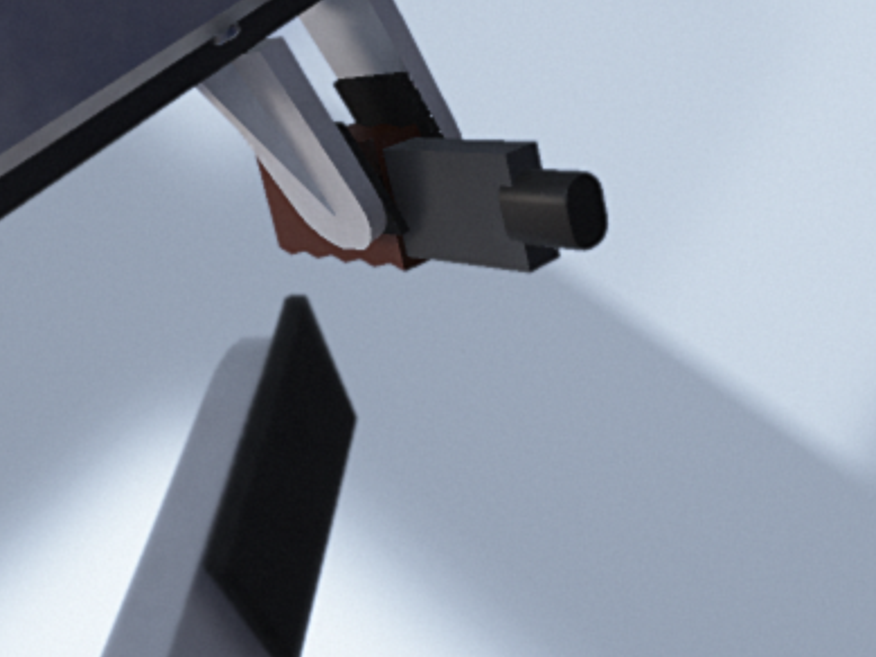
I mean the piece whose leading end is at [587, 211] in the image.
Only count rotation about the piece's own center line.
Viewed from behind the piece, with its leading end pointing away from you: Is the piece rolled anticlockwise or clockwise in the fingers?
Anticlockwise
